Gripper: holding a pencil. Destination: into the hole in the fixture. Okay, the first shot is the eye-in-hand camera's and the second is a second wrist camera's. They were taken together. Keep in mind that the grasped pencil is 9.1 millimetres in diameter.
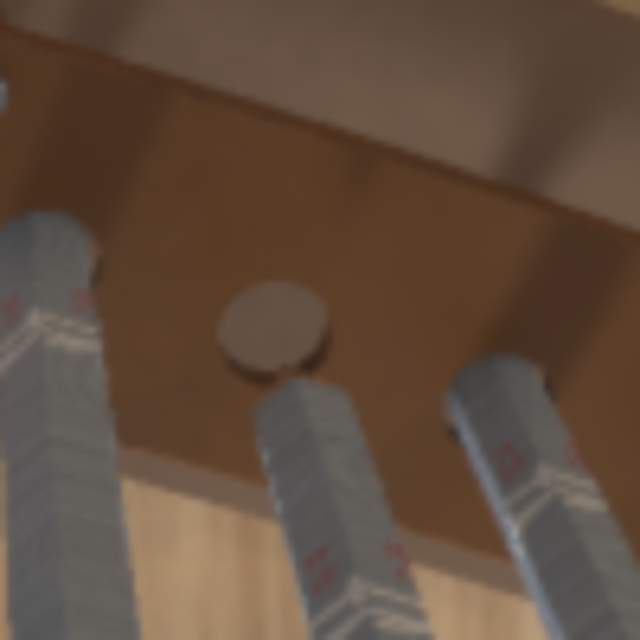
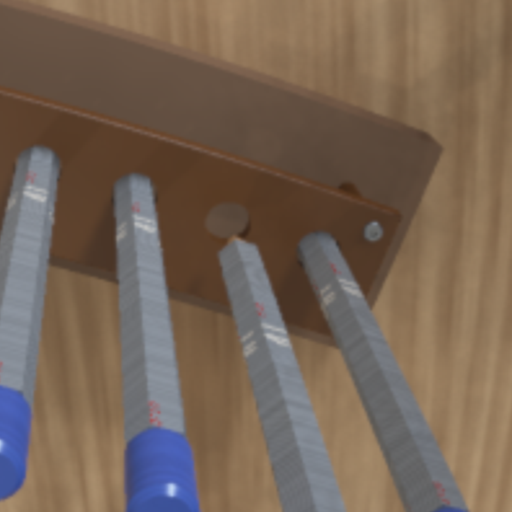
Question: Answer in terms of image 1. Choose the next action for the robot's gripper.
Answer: It's lined up and straight, so push it straight in.
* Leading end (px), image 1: (286, 368)
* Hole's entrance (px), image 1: (275, 335)
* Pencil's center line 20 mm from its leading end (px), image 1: (314, 456)
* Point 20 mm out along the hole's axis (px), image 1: (301, 417)
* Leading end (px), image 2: (231, 236)
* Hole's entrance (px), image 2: (228, 224)
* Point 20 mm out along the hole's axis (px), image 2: (238, 257)
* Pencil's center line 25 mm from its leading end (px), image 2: (246, 281)
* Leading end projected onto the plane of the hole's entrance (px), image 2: (227, 223)
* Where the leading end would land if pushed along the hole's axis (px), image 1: (276, 336)
